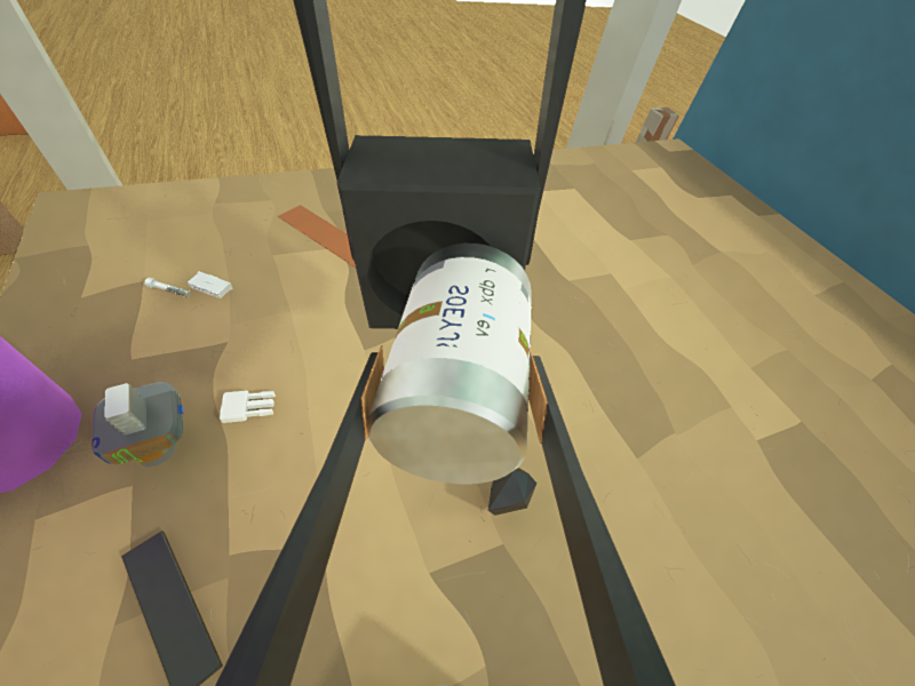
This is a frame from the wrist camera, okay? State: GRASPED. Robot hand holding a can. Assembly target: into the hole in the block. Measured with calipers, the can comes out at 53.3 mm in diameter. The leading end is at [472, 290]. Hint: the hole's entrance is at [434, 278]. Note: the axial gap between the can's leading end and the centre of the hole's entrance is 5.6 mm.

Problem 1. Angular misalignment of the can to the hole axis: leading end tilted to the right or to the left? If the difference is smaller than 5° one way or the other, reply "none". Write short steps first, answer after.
Leading end at [472, 290]
50 mm back along its center line: [457, 373]
If it were straight, that would be at [474, 380]
The difference has a component of 16.6 px to the left
At about 2.61 px/mm, that's 16.6 / 2.61 = 6.4 mm
Its back end leans asin(6.4 / 50) = 7° that way, so its leading end points to the right
Answer: right

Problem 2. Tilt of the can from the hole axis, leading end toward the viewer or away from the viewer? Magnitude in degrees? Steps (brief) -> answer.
If it were straight, the can would be seen about 43° from end-on
It's seen about 40° from end-on
Its back end leans 43 - 40 = 3° toward the viewer, so its leading end points away from the viewer
Answer: away, 3°

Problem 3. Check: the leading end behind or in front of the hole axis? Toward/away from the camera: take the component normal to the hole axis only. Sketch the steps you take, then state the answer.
Leading end at [472, 290], hole at [434, 278]
Gap along the axis ≈ 5.6 mm
Pushed straight in, it lands at [472, 282]
Its miss has a component of 2.8 px away from the viewer
Scale that way ≈ 1.6 px/mm
Offset = 2.8 / 1.6 = 1.7 mm
Answer: behind
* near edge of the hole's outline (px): [433, 220]
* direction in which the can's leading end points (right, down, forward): [0.14, -0.72, 0.68]
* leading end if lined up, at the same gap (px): [434, 286]
